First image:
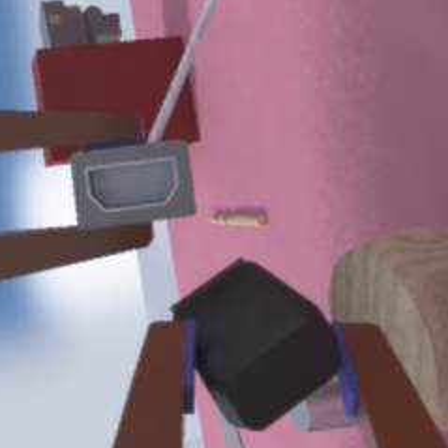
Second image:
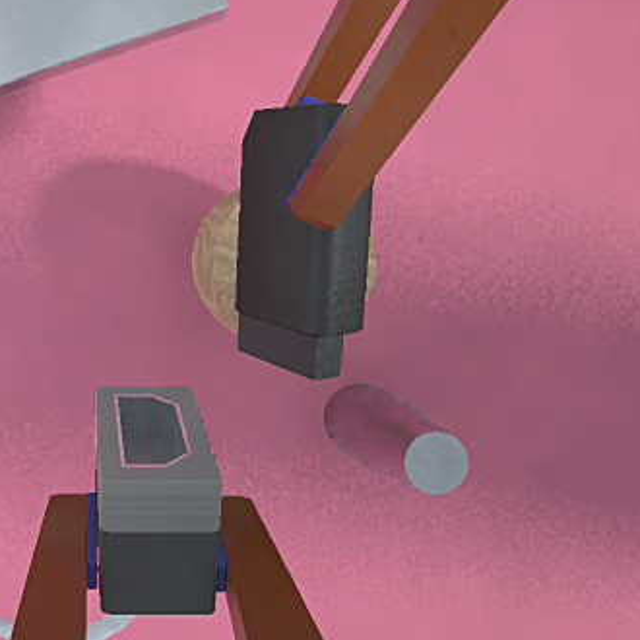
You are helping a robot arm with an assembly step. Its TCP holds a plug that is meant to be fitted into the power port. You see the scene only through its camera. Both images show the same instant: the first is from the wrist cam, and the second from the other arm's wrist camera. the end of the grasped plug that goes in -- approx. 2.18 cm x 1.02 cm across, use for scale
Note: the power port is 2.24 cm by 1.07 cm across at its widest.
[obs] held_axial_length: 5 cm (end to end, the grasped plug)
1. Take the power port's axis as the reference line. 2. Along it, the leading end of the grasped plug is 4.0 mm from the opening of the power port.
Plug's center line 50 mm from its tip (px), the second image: [306, 108]
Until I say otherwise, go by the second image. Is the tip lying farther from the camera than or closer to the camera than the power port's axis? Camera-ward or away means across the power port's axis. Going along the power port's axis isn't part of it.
Farther
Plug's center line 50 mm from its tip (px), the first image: [284, 375]
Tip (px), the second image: [292, 362]
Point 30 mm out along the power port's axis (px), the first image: [125, 197]
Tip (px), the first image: [215, 298]
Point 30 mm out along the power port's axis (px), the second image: [153, 270]
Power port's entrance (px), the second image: [150, 427]
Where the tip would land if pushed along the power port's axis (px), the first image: [214, 294]
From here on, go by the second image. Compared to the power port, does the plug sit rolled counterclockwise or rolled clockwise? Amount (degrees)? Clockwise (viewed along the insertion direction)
Counterclockwise, 26°
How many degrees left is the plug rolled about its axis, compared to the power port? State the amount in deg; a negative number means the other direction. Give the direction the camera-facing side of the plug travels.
-26
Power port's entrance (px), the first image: [132, 185]
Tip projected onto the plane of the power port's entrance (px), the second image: [291, 379]
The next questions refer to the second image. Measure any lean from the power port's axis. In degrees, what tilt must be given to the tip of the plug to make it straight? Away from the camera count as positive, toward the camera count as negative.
+9°
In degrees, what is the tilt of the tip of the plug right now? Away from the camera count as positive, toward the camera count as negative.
-9°
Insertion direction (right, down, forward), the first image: [0.01, 0.07, 1.00]
